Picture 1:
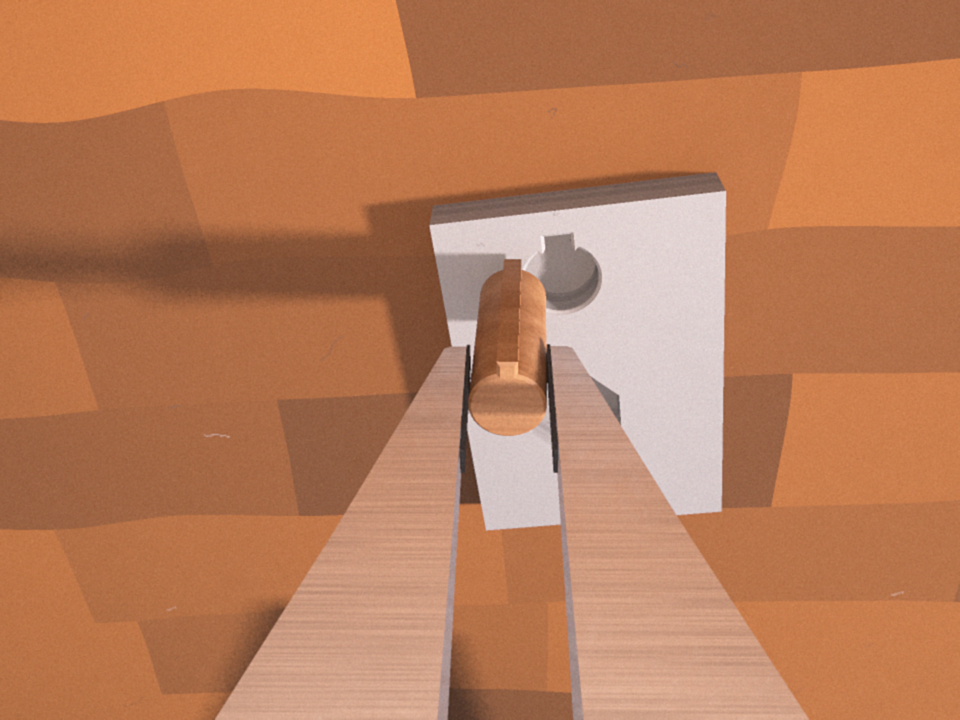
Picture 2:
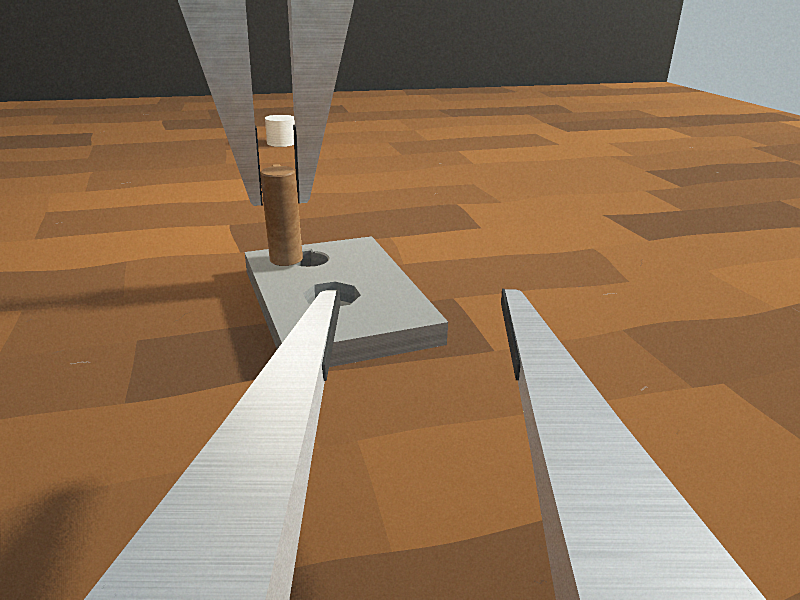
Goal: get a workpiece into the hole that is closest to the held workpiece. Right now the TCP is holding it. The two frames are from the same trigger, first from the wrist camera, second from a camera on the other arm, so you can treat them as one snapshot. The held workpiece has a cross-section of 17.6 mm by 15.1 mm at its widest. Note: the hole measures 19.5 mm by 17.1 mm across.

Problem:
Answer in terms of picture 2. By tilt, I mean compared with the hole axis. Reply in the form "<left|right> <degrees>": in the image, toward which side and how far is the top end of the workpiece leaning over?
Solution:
left 2

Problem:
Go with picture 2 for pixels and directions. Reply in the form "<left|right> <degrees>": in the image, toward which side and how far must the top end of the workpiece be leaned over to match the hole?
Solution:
right 2

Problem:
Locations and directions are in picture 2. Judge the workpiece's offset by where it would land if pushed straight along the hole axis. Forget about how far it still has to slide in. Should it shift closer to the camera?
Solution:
No

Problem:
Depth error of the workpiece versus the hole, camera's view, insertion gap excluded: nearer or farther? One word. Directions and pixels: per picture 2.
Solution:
nearer

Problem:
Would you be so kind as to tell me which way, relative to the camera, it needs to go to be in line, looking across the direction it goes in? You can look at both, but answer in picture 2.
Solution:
Away from the camera

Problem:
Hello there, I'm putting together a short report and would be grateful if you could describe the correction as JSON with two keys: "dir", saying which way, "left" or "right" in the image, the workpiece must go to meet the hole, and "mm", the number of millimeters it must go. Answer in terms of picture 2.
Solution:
{"dir": "right", "mm": 10.8}

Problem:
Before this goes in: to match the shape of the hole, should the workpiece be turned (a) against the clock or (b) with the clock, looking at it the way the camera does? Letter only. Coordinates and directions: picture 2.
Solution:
a
